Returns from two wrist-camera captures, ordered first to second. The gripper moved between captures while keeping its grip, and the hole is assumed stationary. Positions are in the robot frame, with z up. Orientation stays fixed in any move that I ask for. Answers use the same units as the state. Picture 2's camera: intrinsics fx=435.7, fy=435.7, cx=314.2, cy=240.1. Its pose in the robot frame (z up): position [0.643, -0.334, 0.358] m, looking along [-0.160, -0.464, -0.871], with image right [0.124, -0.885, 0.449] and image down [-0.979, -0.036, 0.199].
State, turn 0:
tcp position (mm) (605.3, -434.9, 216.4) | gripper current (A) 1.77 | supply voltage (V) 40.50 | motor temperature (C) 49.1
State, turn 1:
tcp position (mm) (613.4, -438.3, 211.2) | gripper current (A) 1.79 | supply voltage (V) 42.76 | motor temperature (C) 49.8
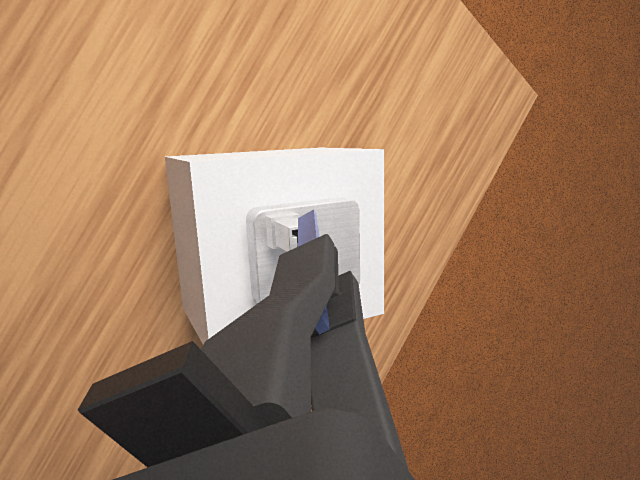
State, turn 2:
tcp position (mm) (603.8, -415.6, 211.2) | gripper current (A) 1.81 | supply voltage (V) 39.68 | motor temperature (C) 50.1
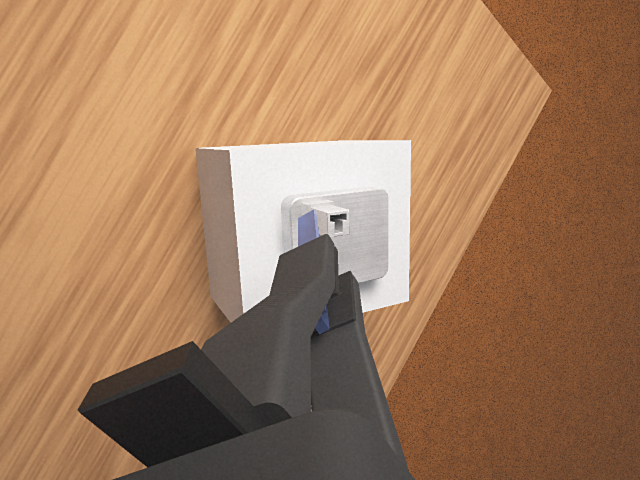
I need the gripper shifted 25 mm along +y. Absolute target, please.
(603.8, -390.6, 211.2)
